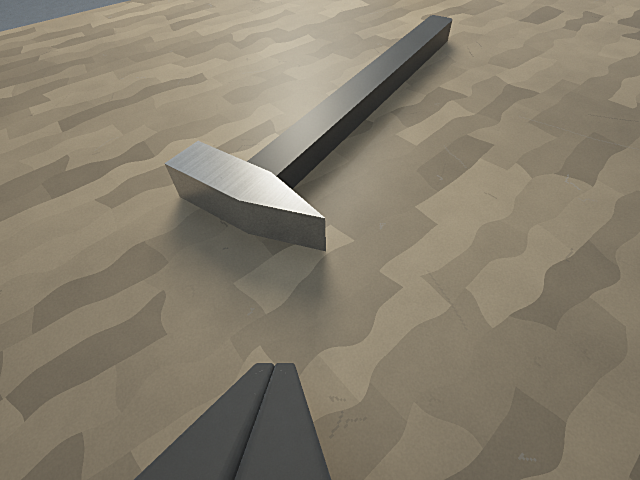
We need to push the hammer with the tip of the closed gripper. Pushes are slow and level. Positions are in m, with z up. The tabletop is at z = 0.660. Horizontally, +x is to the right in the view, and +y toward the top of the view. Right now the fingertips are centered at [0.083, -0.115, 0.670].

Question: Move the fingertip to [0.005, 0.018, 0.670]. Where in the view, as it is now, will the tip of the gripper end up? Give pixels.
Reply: [156, 136]

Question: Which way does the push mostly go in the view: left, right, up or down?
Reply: up

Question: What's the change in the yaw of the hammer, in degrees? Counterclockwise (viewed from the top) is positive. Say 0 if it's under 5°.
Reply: -11
